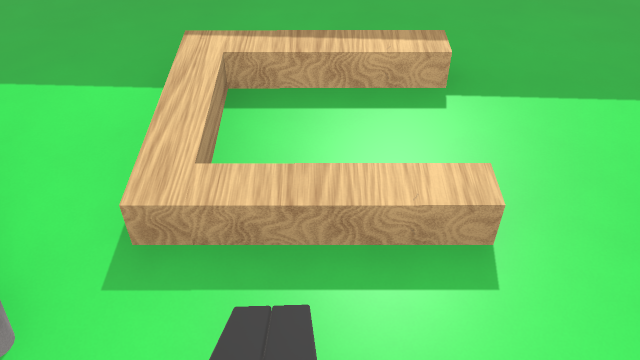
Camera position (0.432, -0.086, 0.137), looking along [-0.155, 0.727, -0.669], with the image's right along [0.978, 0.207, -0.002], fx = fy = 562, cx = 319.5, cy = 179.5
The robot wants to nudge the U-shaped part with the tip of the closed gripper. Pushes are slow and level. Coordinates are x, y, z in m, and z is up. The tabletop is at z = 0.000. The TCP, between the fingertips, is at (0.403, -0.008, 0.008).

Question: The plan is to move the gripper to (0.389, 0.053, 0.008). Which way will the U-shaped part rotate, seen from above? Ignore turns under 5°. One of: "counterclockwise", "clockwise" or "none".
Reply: none

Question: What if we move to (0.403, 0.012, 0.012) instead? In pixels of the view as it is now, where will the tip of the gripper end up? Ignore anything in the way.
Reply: (290, 266)
